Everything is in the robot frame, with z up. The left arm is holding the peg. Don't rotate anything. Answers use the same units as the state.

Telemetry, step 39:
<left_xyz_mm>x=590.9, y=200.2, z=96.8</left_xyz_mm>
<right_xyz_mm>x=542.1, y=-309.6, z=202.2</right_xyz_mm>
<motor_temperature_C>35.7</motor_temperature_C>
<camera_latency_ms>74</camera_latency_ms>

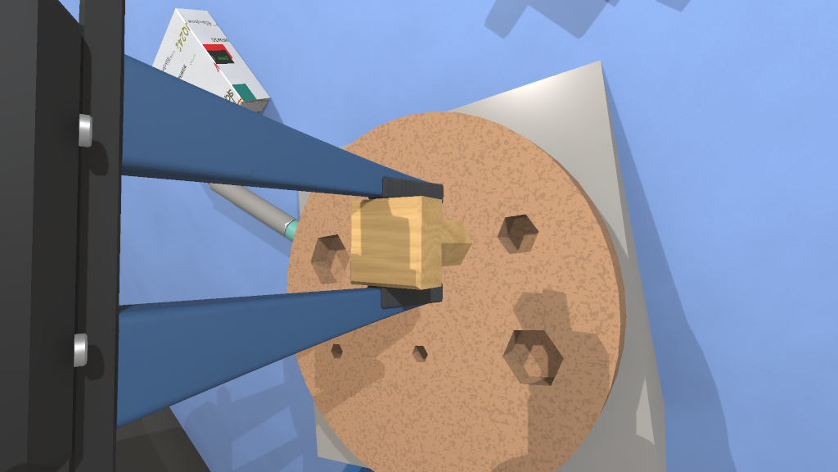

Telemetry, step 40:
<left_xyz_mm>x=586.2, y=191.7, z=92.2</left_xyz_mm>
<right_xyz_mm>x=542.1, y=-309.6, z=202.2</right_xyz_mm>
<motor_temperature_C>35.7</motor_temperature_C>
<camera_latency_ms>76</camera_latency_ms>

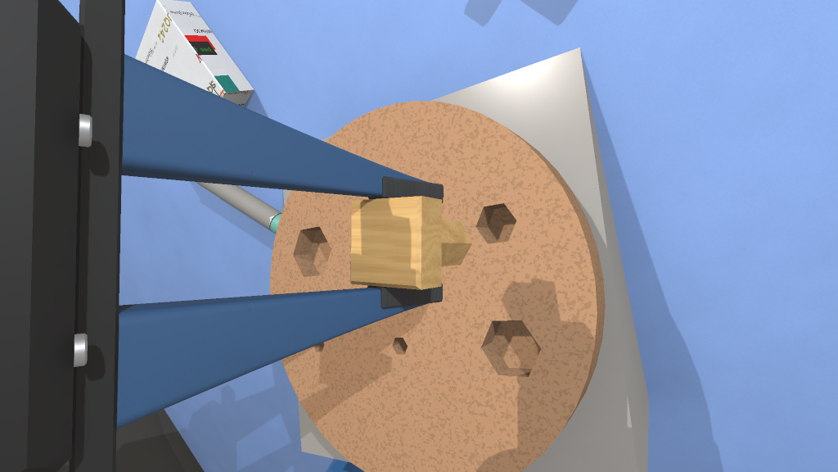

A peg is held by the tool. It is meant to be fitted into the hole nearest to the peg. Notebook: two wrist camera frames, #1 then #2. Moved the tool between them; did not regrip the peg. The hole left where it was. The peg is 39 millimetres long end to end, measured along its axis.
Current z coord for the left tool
92.2 mm
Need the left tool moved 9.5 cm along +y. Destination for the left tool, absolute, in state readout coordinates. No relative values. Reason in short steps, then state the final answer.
Now at x=586.2, y=191.7, z=92.2
Move by x=0.0, y=95.0, z=0.0
x: 586.2 + 0.0 = 586.2
y: 191.7 + 95.0 = 286.7
z: 92.2 + 0.0 = 92.2
=> x=586.2, y=286.7, z=92.2
